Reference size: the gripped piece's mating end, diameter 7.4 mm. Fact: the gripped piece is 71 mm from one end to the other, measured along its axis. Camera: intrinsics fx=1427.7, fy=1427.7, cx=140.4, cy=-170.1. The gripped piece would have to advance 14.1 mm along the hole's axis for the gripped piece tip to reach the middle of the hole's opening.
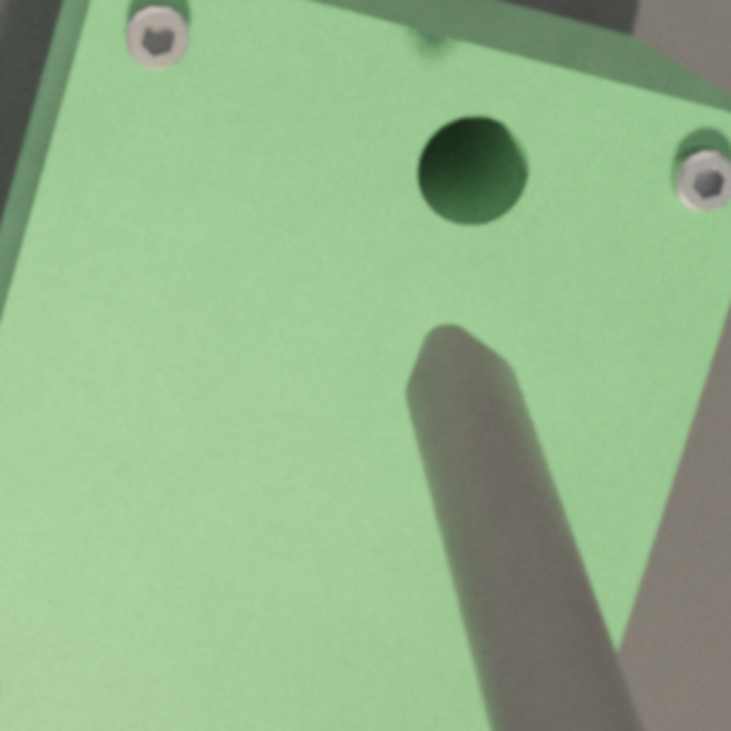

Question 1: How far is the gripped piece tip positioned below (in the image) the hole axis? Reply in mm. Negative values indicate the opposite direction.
7.1
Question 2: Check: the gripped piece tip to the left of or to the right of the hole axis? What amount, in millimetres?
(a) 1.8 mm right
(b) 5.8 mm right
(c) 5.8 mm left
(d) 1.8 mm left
c
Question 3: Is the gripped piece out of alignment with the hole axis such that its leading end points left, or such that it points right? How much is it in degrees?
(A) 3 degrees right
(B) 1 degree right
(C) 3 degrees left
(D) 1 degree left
A
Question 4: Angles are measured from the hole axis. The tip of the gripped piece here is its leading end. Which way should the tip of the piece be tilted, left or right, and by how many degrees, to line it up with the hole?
Left, 3 degrees
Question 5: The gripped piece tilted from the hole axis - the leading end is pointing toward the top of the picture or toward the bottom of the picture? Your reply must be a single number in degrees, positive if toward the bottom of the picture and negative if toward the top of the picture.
-16
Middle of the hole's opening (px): (473, 170)
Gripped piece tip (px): (447, 343)
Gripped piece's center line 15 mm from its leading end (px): (502, 523)
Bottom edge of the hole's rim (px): (471, 226)
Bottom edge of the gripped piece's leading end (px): (445, 363)
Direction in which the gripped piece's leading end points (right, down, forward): [-0.02, -0.36, 0.93]
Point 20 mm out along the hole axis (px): (565, 276)
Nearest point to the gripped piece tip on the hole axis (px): (533, 240)
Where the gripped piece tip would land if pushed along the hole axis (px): (397, 261)
